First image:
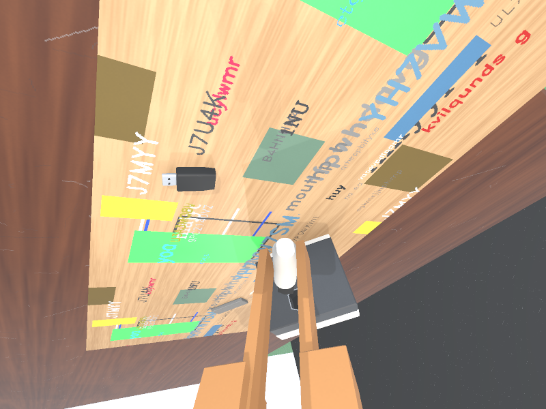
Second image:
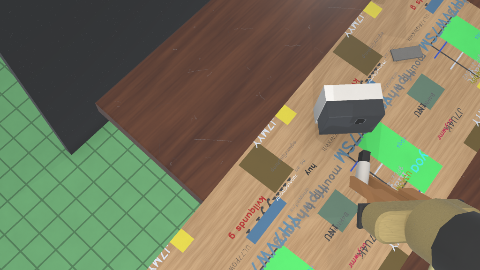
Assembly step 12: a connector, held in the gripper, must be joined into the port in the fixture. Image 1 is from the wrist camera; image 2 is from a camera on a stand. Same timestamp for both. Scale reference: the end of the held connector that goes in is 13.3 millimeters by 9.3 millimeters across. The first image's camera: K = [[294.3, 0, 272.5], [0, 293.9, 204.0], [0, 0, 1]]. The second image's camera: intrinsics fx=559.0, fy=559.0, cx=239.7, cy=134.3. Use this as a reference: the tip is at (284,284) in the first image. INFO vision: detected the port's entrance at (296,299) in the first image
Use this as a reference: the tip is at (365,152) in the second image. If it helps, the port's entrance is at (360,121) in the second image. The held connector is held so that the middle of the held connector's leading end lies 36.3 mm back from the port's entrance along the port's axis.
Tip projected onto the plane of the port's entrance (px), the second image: (360,121)
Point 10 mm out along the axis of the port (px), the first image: (293,296)

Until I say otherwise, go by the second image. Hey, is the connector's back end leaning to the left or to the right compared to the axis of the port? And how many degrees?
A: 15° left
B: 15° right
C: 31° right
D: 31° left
A

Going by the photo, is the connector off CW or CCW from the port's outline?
It's off 7° CW.

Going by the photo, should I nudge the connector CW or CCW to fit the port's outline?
Nudge it 7° CCW.
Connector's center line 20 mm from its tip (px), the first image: (284,270)
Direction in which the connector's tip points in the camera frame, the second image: [0.19, -0.93, 0.33]
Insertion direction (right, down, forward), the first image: [0.26, 0.51, 0.82]
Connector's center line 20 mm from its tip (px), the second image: (362,169)
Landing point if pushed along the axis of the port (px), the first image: (296,298)
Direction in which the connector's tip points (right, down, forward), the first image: [0.02, 0.61, 0.79]
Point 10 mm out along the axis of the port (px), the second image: (361,129)

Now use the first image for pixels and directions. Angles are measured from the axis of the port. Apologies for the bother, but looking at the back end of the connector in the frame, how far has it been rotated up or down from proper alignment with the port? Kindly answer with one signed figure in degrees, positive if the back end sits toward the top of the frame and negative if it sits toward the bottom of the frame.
+5°

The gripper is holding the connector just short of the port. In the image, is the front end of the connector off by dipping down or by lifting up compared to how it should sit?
down
